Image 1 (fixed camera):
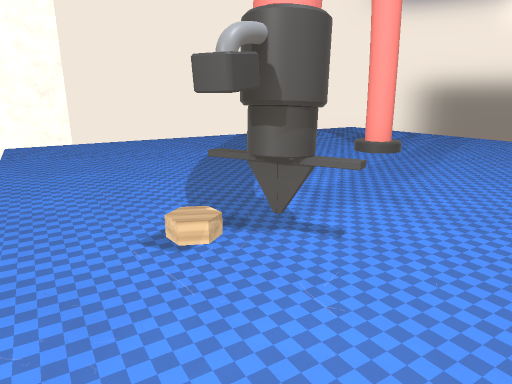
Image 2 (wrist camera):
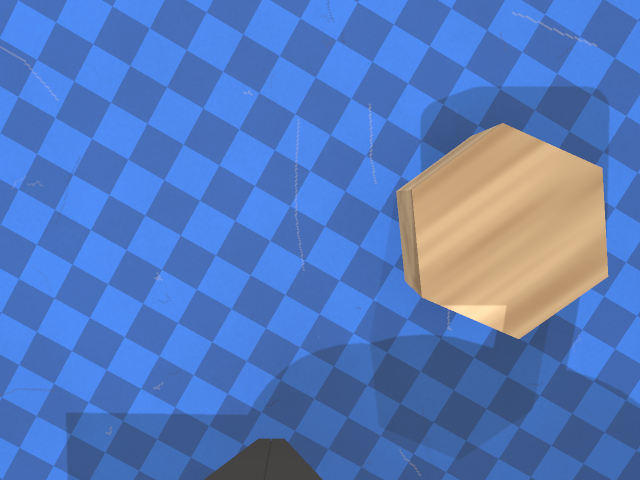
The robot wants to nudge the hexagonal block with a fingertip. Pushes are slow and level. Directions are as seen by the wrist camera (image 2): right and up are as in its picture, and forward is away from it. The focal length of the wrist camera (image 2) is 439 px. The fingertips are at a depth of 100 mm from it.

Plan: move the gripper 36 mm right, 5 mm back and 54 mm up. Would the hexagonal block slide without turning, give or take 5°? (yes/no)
no

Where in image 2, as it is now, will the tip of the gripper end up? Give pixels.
(436, 212)

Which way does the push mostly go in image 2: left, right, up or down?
up

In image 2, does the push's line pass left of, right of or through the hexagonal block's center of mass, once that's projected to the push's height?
Left of it

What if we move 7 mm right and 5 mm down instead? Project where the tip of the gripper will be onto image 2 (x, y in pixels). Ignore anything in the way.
(302, 473)
